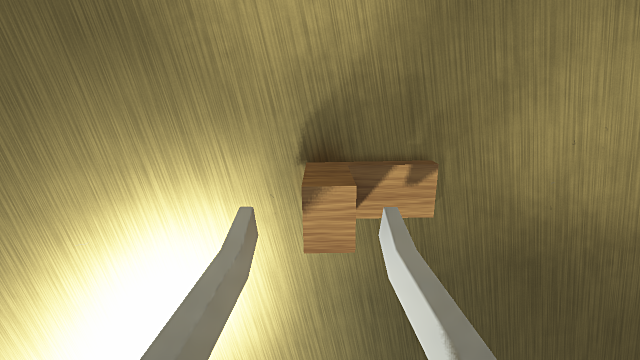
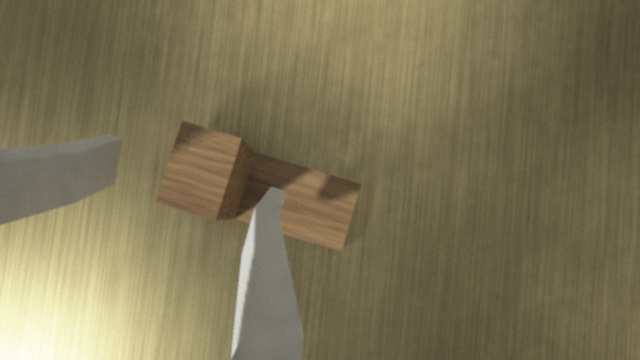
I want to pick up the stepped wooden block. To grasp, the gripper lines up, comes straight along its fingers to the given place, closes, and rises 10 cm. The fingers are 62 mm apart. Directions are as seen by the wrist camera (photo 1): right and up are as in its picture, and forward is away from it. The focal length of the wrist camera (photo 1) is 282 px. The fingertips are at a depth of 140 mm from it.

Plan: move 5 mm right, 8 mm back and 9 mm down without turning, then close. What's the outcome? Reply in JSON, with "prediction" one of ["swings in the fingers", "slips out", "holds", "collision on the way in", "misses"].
{"prediction": "holds"}

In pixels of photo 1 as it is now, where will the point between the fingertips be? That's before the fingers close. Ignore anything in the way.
[328, 243]

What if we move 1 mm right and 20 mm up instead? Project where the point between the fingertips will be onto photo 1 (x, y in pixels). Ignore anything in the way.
[320, 181]

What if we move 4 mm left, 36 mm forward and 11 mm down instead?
[311, 230]

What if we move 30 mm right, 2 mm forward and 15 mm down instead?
[377, 250]

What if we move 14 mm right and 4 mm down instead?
[347, 229]
